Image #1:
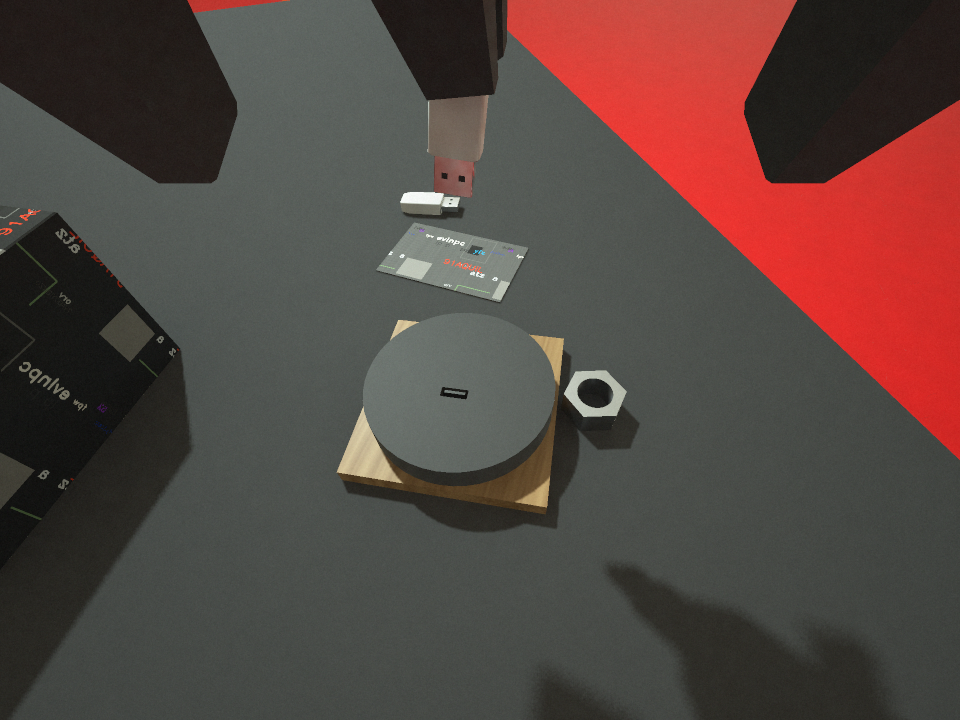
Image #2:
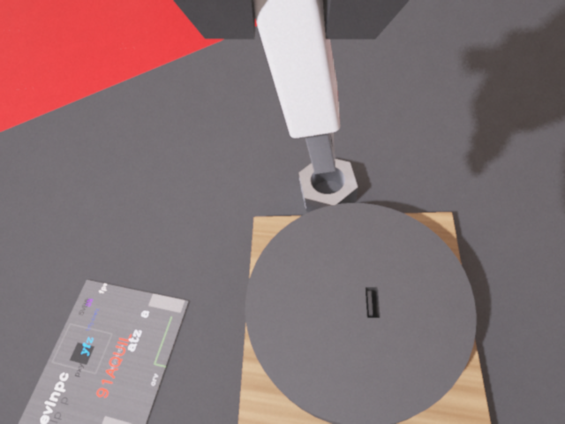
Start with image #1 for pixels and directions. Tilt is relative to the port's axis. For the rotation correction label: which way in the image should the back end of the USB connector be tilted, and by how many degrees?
Left, 8.6°
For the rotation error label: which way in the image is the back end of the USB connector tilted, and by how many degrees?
Right, 8.6°
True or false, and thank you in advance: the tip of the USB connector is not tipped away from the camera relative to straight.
True
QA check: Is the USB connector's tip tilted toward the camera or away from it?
The tip is tilted 4.9° toward the camera.
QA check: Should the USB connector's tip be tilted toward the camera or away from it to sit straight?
The tip should be tilted 4.9° away from the camera.
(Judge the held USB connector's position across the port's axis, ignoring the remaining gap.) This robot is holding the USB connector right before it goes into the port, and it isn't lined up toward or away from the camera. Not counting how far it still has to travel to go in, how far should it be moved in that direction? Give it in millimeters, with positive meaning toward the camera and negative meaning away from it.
+14.1 mm
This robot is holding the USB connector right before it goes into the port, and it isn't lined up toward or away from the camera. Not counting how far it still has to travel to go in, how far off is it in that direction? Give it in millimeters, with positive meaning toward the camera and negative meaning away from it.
-14.1 mm
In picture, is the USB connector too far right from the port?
Yes
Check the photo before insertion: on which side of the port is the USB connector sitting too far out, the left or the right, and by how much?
The right, 9.1 mm
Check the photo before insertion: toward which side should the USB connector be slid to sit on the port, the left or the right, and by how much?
The left, 9.1 mm
